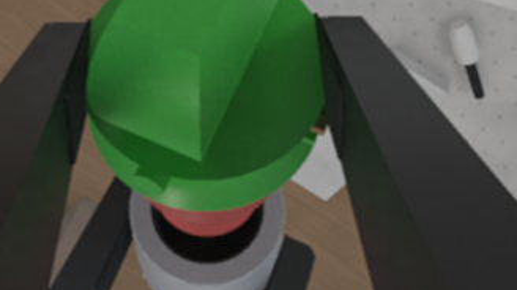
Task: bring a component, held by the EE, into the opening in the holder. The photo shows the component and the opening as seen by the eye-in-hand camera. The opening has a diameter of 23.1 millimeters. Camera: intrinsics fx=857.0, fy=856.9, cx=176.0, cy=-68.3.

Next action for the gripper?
It's lined up and straight, so guide it straight in.
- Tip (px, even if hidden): [206, 186]
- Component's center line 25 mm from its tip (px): [205, 134]
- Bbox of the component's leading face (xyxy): [159, 141, 254, 234]
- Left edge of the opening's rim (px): [154, 206]
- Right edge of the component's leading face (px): [254, 186]
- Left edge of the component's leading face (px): [159, 186]
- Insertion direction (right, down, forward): [0.03, 0.63, 0.78]
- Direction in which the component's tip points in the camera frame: [0.04, 0.63, 0.78]
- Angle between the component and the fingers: 56°
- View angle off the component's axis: 22°
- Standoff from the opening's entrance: 10.4 mm
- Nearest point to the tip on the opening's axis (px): [206, 187]
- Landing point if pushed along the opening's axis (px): [207, 205]
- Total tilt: 0°
